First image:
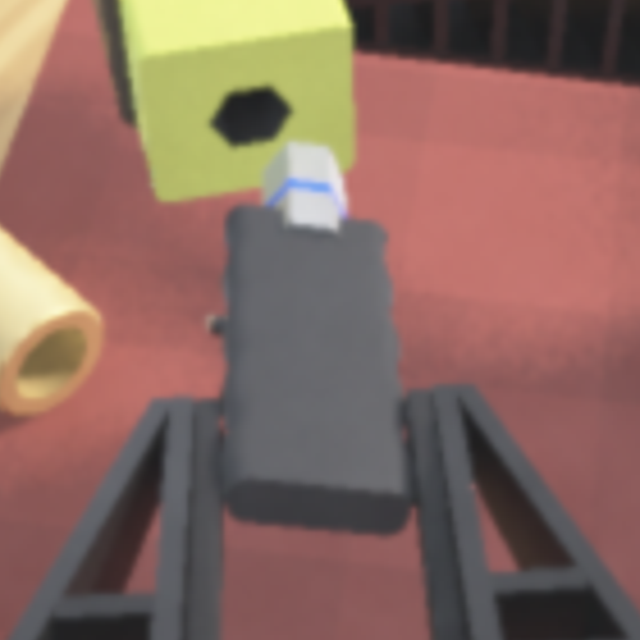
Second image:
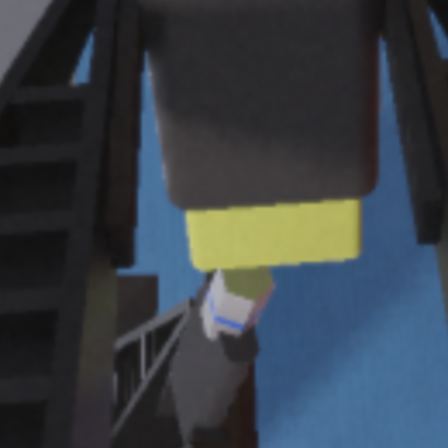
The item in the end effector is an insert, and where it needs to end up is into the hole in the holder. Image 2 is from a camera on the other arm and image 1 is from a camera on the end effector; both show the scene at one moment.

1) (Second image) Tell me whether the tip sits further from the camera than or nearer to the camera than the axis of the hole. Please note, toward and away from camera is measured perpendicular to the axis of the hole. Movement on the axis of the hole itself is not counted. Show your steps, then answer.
The second image: tip at (246, 275), hole at (273, 192)
The first image: tip at (302, 173), hole at (251, 116)
Let g be the gap along the axis, d the offset away from the second image's camera, and s the offset to the right in the second image
s ≈ -3.5 mm
In the second image it looks 8.6 mm out along the axis: 0.63 g - 0.78 d - 0.02 s = 8.6
In the first image it looks 2.6 mm across the axis (right is positive): -0.98 d - 0.19 s = 2.6
Solving: g = 11.1 mm, d = -2.0 mm
=> Nearer
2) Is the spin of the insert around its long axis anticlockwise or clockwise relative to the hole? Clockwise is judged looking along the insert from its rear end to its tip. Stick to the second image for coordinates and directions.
Clockwise
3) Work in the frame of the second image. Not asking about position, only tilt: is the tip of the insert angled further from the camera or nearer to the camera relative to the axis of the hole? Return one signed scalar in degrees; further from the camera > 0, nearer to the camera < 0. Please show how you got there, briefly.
Tip at (246, 275)
30 mm back along its center line: (202, 377)
If it were straight, that would be at (259, 419)
The difference has a component of 41.7 px further from the camera
At about 7.36 px/mm, that's 41.7 / 7.36 = 5.7 mm
Its rear end leans asin(5.7 / 30) = 11° that way, so its tip points nearer to the camera
=> -11
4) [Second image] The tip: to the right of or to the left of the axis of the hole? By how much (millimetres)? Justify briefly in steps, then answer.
Tip at (246, 275), hole at (273, 192)
Gap along the axis ≈ 11.1 mm
Pushed straight in, it lands at (241, 211)
Its miss has a component of 33.6 px to the left
Scale that way ≈ 9.71 px/mm
Offset = 33.6 / 9.71 = 3.5 mm
=> 3.5 mm left
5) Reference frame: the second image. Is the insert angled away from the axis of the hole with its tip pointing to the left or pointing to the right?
Right
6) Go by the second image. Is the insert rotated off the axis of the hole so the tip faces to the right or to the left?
Right
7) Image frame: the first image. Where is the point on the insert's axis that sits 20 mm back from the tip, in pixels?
(310, 319)
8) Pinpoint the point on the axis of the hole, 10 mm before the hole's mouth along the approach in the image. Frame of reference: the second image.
(277, 250)
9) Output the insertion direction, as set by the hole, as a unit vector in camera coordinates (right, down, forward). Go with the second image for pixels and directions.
[-0.01, -0.77, -0.64]
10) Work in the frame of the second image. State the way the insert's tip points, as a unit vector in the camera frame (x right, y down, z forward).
[0.24, -0.63, -0.74]
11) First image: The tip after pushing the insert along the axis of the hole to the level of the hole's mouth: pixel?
(273, 82)
